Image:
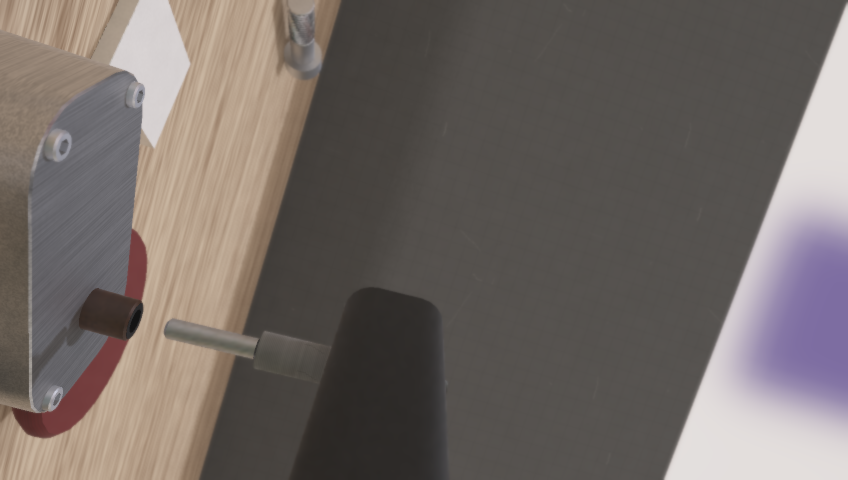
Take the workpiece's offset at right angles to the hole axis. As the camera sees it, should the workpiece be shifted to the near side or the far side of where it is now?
the far side
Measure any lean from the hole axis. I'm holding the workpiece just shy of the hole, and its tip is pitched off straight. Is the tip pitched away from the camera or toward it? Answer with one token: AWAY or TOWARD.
AWAY
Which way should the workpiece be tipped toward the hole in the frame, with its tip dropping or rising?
rising
